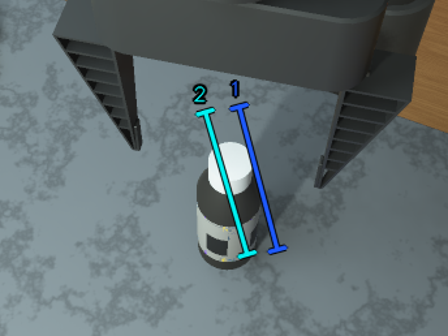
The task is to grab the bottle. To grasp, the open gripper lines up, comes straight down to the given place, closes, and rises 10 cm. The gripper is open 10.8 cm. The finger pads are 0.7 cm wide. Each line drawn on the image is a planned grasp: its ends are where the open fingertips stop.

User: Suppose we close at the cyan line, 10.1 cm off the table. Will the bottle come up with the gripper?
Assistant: Yes.
